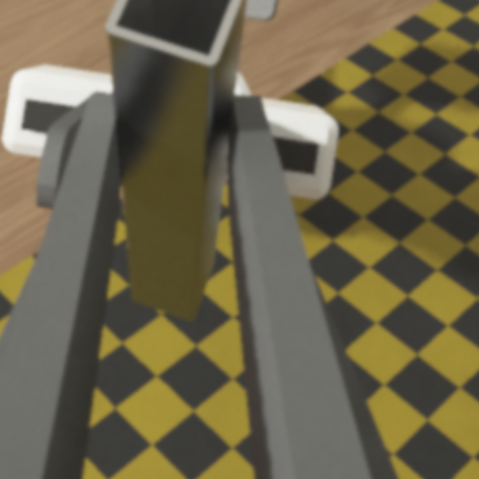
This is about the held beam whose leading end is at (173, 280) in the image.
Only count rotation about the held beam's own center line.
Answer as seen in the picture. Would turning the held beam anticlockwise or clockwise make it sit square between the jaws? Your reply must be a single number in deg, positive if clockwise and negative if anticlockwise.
-19.0
